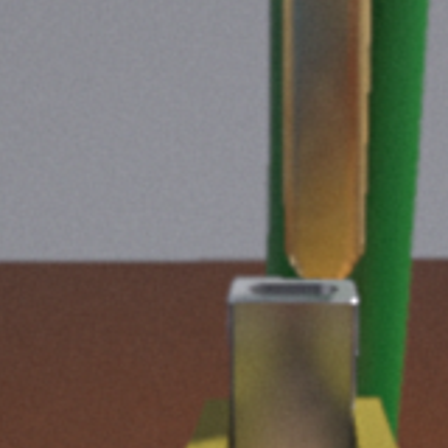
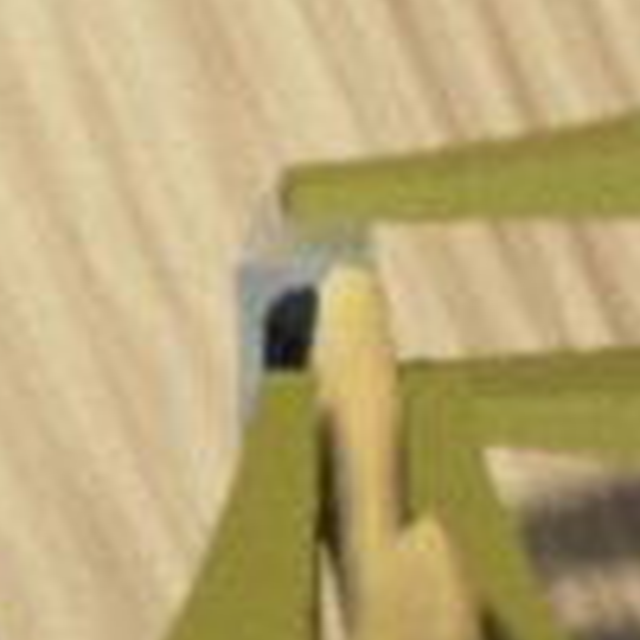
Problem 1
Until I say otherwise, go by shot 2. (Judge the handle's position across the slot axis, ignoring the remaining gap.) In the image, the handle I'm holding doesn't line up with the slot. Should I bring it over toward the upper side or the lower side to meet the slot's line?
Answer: lower
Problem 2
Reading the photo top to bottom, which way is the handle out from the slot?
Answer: Toward the top
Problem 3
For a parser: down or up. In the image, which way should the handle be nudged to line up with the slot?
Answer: down
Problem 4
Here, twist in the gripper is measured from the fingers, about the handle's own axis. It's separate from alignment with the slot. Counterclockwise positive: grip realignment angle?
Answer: +9°
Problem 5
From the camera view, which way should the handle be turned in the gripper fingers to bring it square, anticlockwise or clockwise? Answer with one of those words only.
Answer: anticlockwise
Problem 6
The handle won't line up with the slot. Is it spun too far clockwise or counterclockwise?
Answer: It's spun 9° too far clockwise.
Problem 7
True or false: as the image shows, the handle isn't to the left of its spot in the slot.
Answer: True
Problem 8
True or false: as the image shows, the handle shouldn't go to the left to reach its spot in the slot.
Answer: False
